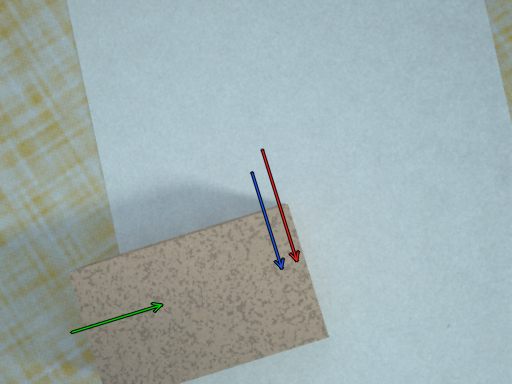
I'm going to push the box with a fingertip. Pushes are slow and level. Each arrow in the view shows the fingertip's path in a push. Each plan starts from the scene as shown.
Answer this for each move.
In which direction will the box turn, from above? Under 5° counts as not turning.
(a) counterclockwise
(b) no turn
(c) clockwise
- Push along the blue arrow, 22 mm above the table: c
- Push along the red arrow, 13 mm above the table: c
